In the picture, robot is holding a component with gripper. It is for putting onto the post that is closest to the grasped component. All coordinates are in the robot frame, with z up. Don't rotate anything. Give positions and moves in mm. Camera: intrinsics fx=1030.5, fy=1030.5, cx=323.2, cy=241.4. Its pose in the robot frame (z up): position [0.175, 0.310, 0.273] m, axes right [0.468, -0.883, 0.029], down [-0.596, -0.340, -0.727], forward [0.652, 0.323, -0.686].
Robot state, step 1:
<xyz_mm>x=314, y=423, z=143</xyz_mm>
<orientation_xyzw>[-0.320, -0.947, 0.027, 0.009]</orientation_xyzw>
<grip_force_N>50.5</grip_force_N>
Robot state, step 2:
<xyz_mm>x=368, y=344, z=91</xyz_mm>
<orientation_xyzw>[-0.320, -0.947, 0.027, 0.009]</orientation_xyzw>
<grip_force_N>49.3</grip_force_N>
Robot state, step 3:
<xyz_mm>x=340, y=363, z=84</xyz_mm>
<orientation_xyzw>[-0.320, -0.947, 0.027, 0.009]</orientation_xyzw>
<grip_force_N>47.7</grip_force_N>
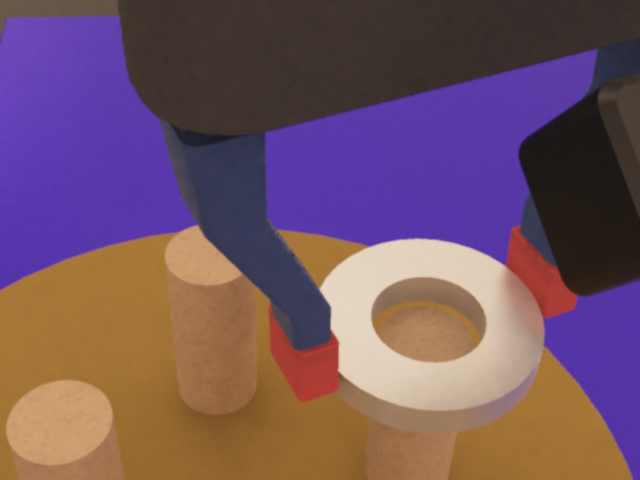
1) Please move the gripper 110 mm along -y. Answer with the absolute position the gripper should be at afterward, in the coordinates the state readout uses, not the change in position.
x=340, y=253, z=84
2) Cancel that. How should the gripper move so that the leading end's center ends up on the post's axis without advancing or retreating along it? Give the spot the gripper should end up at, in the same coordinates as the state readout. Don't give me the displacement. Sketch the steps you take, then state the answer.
Now at x=340, y=363, z=84
Move by x=1, y=0, z=0
x: 340 + 1 = 341
y: 363 + 0 = 363
z: 84 + 0 = 84
=> x=341, y=363, z=84
